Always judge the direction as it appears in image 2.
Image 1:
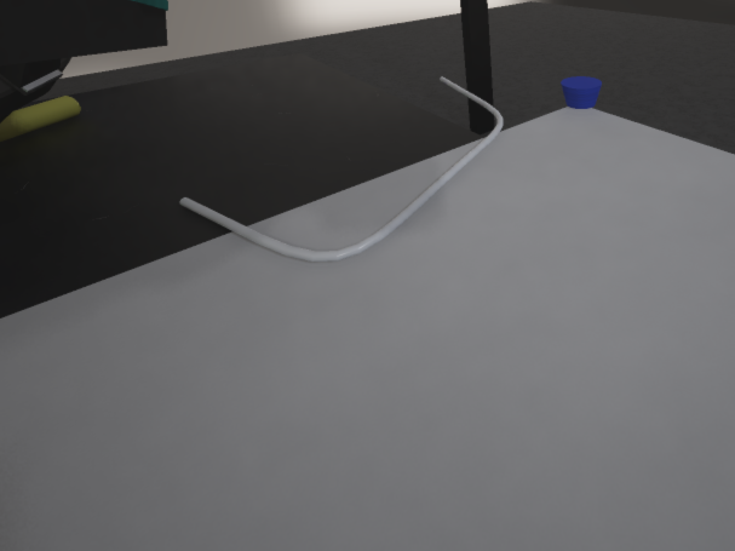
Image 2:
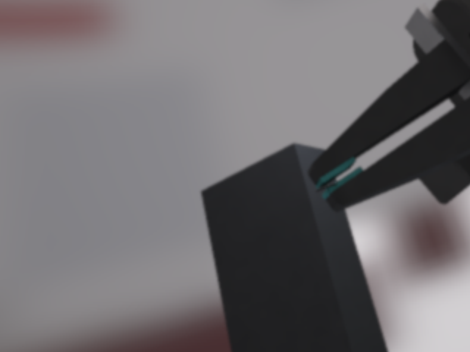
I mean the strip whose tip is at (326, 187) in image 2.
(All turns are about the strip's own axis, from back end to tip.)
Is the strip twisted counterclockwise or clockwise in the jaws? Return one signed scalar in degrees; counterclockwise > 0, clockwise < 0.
-19
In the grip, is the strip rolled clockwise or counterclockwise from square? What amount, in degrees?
clockwise, 19°
